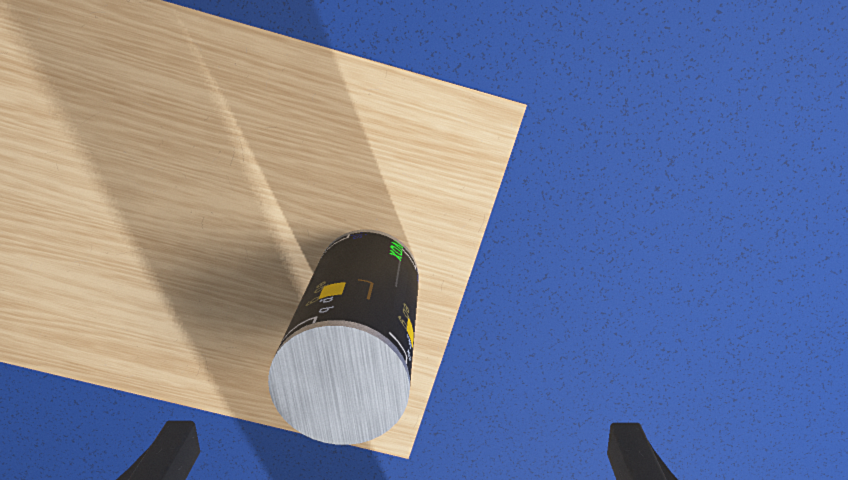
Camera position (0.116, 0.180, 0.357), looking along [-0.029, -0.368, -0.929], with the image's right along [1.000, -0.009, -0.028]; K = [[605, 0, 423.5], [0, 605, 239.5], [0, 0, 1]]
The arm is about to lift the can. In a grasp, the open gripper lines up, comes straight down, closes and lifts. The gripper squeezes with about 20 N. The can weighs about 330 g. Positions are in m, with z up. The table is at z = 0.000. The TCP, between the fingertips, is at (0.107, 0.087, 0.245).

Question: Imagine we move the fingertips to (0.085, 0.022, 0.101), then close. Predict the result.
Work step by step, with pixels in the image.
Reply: Open fingertips: (284, 346) and (474, 346)
Their height above the table: 0.101 m
Way in: a finger hits the can at (272, 377).
Answer: A finger hits the can on the way in.

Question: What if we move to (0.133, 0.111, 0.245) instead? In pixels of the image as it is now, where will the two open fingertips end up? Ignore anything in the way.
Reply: (305, 348) and (747, 348)

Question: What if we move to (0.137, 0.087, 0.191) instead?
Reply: (359, 321) and (662, 320)

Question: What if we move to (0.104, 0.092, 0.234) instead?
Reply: (203, 388) and (587, 389)

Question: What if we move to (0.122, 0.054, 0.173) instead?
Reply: (328, 376) and (590, 377)

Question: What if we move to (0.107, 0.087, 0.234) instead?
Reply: (215, 406) and (596, 407)
